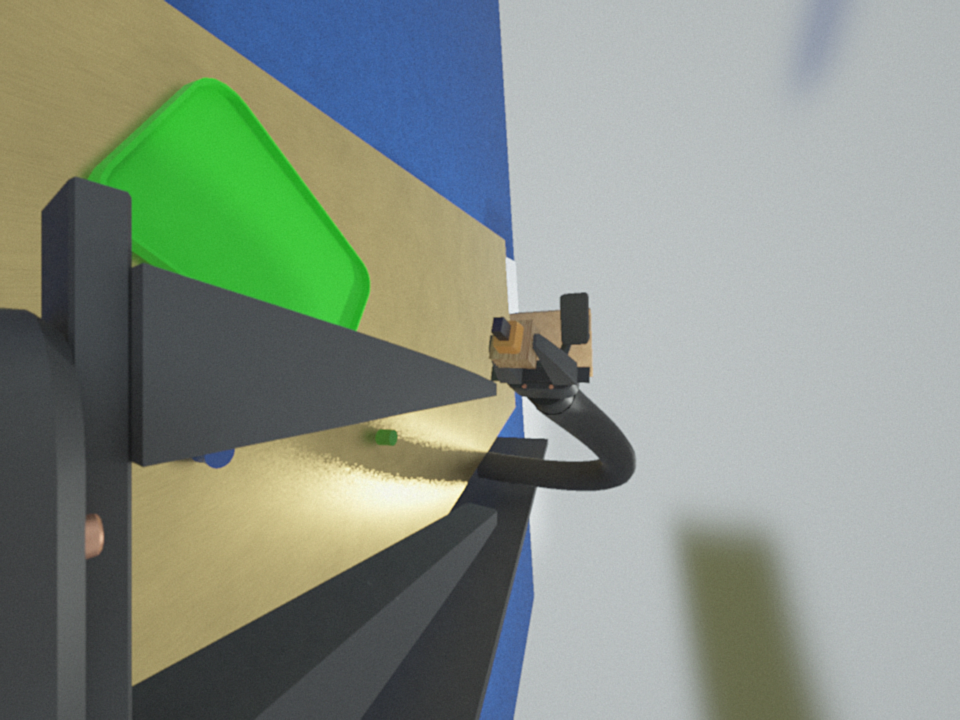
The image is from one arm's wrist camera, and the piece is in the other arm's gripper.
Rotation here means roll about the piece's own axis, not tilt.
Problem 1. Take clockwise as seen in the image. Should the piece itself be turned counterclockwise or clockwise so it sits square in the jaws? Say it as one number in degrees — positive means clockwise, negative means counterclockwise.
-3
